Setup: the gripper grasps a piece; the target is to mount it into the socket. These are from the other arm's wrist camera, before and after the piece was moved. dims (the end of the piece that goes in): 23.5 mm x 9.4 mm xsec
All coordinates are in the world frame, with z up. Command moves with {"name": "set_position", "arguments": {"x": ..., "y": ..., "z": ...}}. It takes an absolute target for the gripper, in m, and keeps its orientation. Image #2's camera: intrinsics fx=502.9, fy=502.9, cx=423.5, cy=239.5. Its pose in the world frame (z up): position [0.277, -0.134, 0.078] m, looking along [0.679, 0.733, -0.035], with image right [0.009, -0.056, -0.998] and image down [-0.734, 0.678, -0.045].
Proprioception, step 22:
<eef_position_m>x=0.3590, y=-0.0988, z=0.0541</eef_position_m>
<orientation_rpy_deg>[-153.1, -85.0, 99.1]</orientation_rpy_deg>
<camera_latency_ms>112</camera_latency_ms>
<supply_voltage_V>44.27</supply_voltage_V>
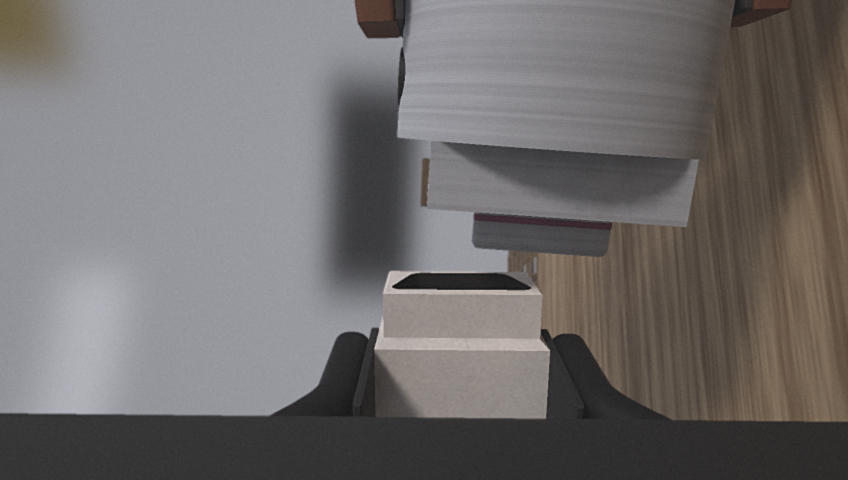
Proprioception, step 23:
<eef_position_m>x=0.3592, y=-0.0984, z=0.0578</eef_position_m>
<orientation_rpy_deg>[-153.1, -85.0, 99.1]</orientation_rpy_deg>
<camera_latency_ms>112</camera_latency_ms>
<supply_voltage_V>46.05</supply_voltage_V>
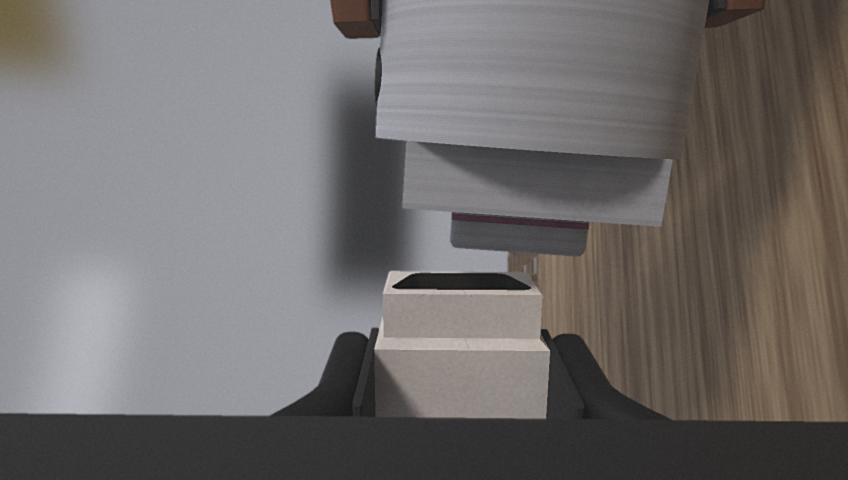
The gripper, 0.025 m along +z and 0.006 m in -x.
{"name": "set_position", "arguments": {"x": 0.3532, "y": -0.0984, "z": 0.0828}}

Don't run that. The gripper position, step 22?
x=0.3590, y=-0.0988, z=0.0541

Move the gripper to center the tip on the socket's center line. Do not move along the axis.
{"name": "set_position", "arguments": {"x": 0.3602, "y": -0.0972, "z": 0.0671}}
